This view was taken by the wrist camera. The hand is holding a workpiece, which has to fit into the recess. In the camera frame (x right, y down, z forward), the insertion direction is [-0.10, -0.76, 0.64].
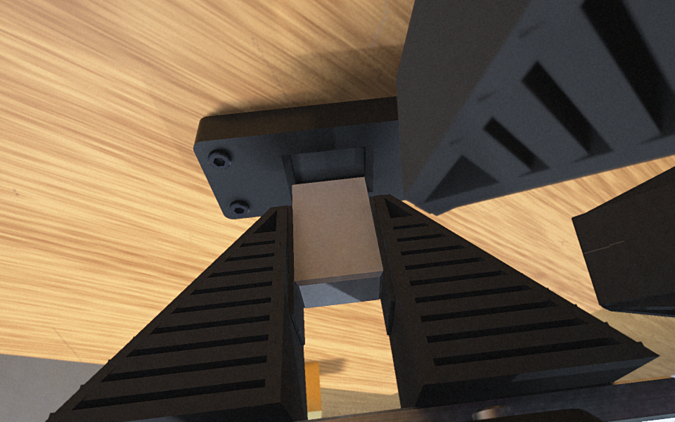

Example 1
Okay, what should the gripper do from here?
It's lined up and straight, so slide it straight in.

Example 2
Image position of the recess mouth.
(330, 174)

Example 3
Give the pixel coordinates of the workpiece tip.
(329, 194)

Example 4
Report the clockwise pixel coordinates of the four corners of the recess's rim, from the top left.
(289, 159), (366, 151), (366, 188), (297, 196)

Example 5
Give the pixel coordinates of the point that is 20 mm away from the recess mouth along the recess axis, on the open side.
(337, 233)

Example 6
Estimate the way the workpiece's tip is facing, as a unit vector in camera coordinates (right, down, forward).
[-0.10, -0.76, 0.64]

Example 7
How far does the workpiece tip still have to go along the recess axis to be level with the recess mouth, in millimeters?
6.9 mm

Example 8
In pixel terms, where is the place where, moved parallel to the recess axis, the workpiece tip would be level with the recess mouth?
(327, 176)

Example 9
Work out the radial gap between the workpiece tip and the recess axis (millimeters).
0.8 mm
